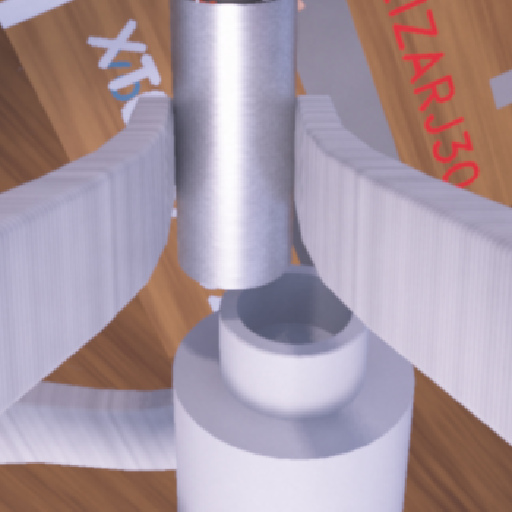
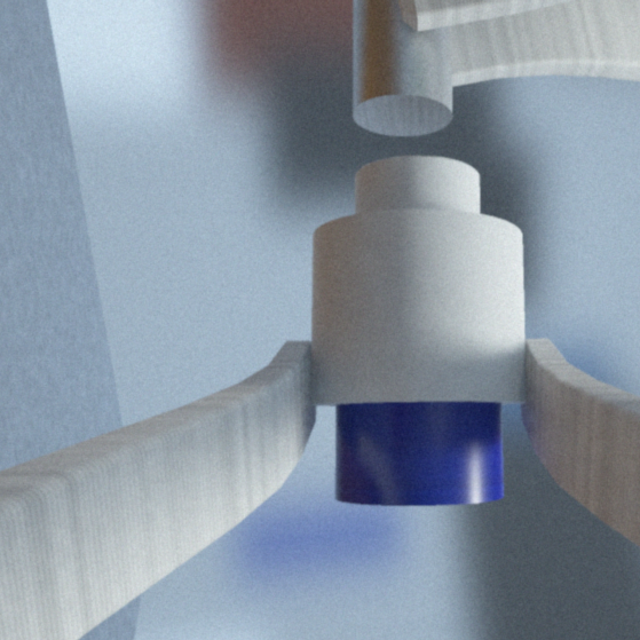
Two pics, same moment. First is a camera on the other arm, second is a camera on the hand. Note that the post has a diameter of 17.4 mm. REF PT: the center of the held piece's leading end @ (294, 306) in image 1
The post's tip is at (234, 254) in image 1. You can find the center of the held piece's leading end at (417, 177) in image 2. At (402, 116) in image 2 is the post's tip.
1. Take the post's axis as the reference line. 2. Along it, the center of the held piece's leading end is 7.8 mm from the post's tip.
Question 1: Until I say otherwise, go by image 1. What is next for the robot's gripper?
Move the held piece 9.2 mm left and 2.1 mm away from the camera. Then push it straight on.
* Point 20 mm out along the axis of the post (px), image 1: (235, 359)
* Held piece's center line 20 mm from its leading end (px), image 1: (291, 407)
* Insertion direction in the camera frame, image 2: [-0.01, -0.99, 0.12]
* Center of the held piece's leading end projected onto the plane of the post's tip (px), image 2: (417, 137)
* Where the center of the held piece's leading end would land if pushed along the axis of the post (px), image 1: (295, 263)
